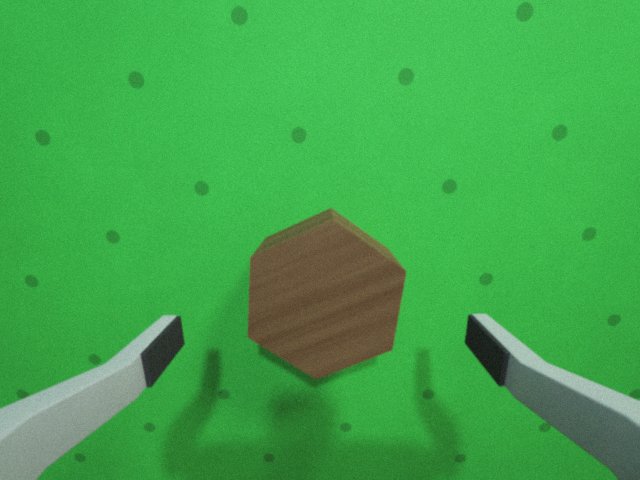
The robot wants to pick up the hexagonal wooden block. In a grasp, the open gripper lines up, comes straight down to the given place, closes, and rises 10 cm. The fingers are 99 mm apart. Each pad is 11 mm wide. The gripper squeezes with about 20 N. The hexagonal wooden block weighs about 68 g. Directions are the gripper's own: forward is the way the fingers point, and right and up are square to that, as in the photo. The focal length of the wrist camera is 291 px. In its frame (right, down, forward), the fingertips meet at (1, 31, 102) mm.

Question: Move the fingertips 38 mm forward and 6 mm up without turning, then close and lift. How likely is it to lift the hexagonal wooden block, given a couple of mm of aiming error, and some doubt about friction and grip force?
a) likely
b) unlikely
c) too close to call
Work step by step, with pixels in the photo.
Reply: Open fingertips: (218, 274) and (429, 273)
Their height above the table: 15 mm
Way in: clear.
The fingers overlap it by 19 mm from their tips.
Width at the pads: 63 mm
Once gripped, the pads press on it about 5° from head-on.
Weight: about 68 g
Center of mass: (324, 289), 7 mm horizontally from the middle of where it's gripped
The pads can hold that.
Answer: a

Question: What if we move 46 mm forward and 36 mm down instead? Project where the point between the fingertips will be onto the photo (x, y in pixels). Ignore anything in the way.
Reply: (323, 342)

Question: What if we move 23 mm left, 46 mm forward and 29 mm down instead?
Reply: (280, 329)
